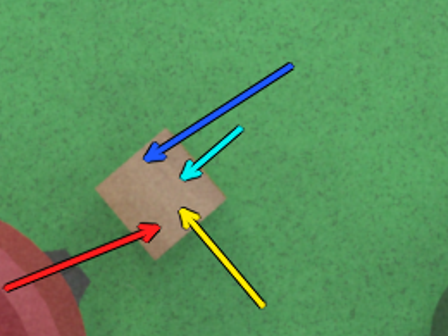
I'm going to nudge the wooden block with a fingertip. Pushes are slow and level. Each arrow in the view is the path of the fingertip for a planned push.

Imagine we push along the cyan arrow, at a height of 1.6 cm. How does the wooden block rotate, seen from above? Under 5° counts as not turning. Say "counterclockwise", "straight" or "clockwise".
straight
